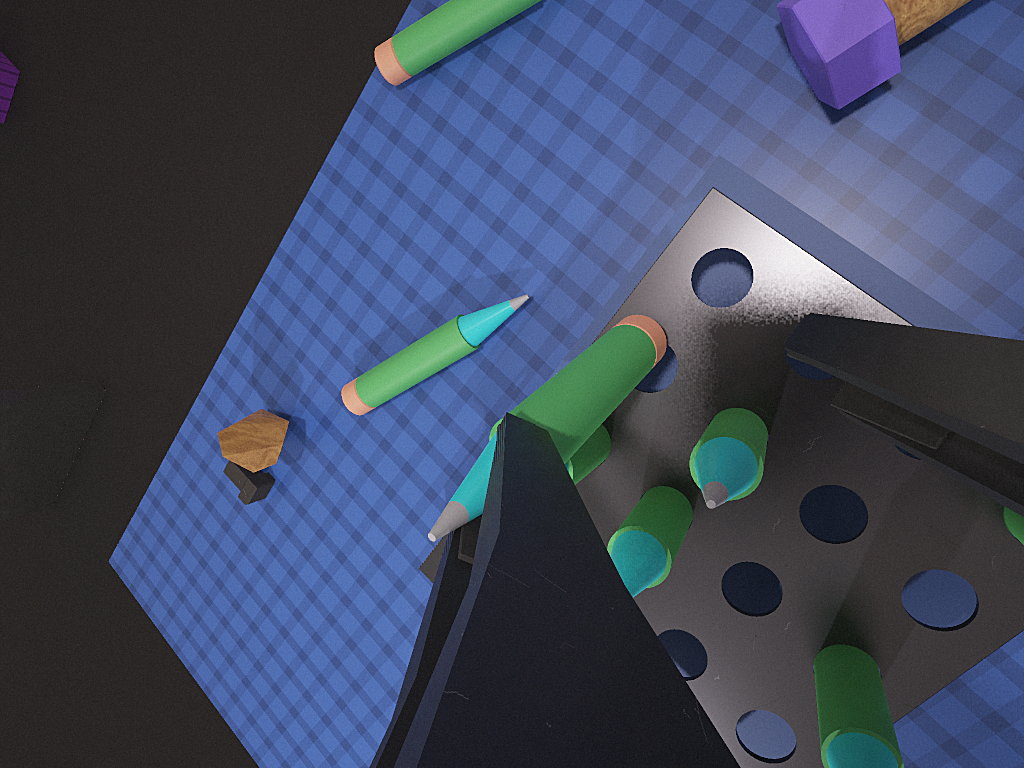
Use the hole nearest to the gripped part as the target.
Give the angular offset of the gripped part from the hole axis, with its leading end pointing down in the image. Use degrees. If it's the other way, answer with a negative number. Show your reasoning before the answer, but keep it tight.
Leading end at [640, 340]
50 mm back along its center line: [573, 403]
If it were straight, that would be at [597, 349]
The difference has a component of 56.5 px down in the image
At about 3.87 px/mm, that's 56.5 / 3.87 = 14.6 mm
Its rear end leans asin(14.6 / 50) = 17° that way, so its leading end points up in the image
So: -17
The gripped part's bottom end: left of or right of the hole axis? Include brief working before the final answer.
Leading end at [640, 340], hole at [649, 365]
Gap along the axis ≈ 4.7 mm
Pushed straight in, it lands at [643, 339]
Its miss has a component of 6.5 px left
Scale that way ≈ 3.03 px/mm
Offset = 6.5 / 3.03 = 2.1 mm
So: Left
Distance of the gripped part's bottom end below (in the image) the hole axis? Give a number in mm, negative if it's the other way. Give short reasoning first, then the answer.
Leading end at [640, 340], hole at [649, 365]
Gap along the axis ≈ 4.7 mm
Pushed straight in, it lands at [643, 339]
Its miss has a component of 25.8 px up in the image
Scale that way ≈ 3.0 px/mm
Offset = 25.8 / 3.0 = 8.6 mm
So: -8.6
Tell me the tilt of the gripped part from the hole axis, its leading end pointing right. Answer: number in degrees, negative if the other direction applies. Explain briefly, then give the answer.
Leading end at [640, 340]
50 mm back along its center line: [573, 403]
If it were straight, that would be at [597, 349]
The difference has a component of 26.3 px left
At about 3.76 px/mm, that's 26.3 / 3.76 = 7.0 mm
Its rear end leans asin(7.0 / 50) = 8° that way, so its leading end points right
So: 8
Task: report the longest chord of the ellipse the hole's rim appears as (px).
56 px
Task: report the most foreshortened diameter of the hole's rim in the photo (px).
55 px
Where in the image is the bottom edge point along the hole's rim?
[648, 392]
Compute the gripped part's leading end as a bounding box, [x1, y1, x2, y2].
[617, 316, 664, 362]
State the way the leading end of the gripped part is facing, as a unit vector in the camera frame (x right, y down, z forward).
[0.53, -0.39, 0.76]
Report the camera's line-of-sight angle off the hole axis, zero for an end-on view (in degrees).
12°
